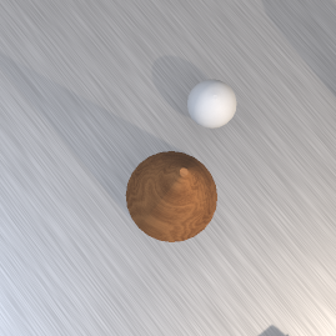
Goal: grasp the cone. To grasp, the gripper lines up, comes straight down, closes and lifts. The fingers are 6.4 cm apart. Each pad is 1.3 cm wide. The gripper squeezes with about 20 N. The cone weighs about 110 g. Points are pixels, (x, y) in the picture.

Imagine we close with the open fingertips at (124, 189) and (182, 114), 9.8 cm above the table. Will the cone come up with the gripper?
No.
